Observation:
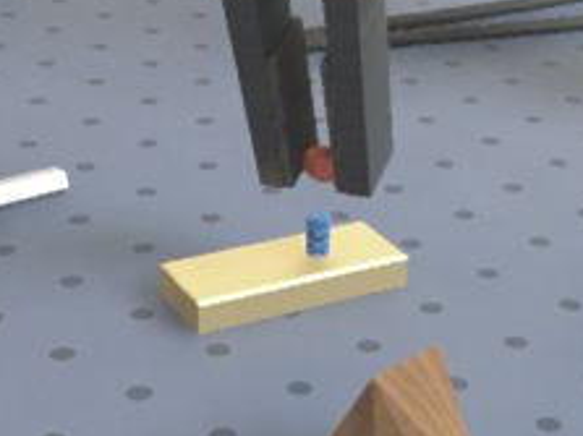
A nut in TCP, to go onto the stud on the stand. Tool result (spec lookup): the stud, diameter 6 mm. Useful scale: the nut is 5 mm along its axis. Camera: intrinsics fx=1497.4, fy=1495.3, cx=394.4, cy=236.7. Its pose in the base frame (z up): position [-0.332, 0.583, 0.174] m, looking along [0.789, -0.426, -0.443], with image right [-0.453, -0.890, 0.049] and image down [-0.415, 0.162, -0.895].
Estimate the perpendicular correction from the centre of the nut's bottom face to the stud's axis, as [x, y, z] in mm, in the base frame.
[4.1, -0.2, 0.0]
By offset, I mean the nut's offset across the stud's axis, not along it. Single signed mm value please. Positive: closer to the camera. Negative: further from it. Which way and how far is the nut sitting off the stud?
3.8
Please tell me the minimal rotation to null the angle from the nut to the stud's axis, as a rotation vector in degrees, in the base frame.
[-3, 3, 0]
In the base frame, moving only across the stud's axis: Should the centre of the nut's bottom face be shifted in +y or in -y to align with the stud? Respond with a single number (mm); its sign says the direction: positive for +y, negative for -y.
-0.2
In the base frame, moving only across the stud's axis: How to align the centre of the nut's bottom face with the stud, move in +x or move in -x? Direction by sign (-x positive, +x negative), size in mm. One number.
-4.1
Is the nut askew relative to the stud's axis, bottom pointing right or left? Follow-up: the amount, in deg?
Left, 4°
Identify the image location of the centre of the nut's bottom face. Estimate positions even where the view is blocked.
(327, 174)
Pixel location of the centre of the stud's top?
(319, 214)
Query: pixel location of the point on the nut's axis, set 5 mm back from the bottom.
(329, 155)
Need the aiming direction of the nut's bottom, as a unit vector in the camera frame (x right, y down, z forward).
[-0.13, 0.88, 0.46]
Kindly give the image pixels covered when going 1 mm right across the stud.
4.2
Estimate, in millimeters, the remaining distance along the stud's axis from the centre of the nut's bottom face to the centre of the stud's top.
12.3 mm
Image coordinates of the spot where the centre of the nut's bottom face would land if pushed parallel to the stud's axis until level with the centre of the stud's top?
(325, 221)
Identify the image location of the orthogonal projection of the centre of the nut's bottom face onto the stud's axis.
(320, 167)
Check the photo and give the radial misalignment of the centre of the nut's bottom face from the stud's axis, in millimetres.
4.1 mm
